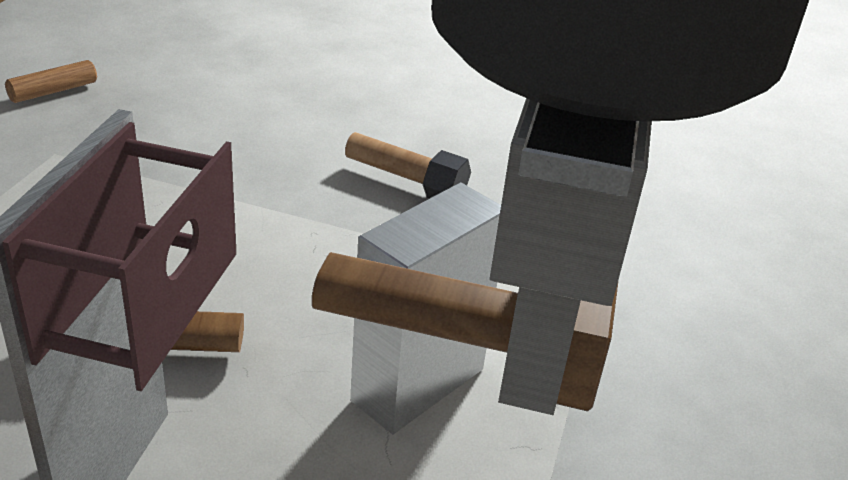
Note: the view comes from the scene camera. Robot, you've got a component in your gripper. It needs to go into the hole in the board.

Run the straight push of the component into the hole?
Yes. It's lined up and straight, so slide it straight in.
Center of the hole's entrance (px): [183, 249]
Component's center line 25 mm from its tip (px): [409, 299]
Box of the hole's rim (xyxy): [167, 221, 197, 277]
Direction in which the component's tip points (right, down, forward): [-0.97, -0.21, 0.15]
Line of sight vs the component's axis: 76 degrees
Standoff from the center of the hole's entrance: 41.5 mm
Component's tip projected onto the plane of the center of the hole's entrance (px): [183, 249]
